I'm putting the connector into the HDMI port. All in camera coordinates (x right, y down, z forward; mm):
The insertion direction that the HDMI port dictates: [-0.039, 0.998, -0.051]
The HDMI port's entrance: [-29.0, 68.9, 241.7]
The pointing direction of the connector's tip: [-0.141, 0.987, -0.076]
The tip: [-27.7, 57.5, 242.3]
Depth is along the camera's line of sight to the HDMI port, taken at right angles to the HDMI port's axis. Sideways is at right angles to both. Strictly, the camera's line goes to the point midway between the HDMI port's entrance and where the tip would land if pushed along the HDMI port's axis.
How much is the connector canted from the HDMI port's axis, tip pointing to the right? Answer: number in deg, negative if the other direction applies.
-6

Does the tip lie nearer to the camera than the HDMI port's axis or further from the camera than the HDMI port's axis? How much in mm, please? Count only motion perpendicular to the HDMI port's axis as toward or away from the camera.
nearer, 0.1 mm

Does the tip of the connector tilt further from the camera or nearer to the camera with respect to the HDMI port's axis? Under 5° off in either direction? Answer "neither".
neither

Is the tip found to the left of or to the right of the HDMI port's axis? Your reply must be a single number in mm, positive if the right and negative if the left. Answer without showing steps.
+0.8
